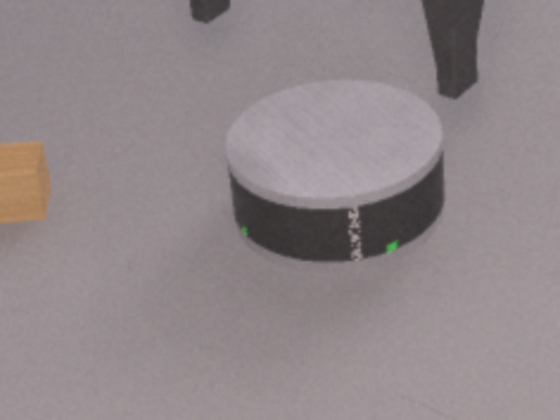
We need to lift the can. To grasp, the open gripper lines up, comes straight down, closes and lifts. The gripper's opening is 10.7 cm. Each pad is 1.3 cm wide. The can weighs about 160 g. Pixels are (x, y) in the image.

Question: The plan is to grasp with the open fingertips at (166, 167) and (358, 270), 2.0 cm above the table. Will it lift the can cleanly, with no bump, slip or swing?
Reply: No
